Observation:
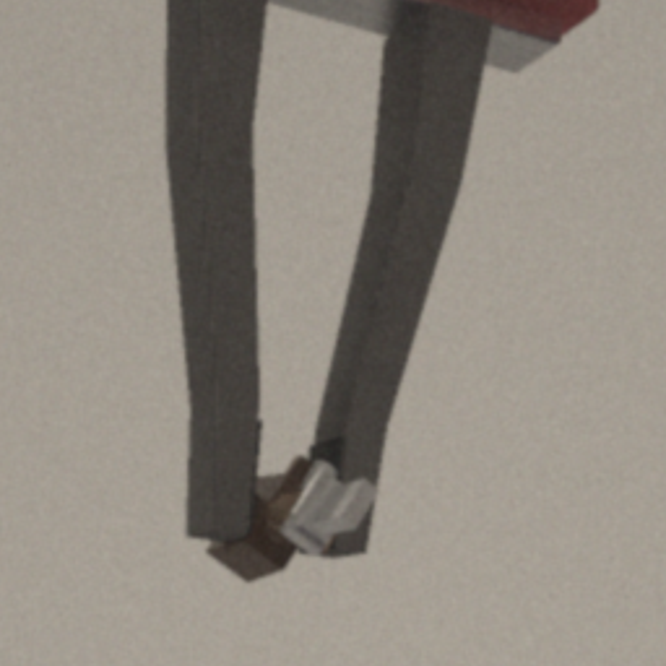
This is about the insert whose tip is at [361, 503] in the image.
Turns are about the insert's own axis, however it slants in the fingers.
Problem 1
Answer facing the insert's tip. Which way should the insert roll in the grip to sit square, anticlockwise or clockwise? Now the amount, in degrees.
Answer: anticlockwise, 28°

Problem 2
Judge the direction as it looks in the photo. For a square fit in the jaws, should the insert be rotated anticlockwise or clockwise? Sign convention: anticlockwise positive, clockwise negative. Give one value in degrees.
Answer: +28

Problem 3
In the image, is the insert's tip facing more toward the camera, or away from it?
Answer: toward
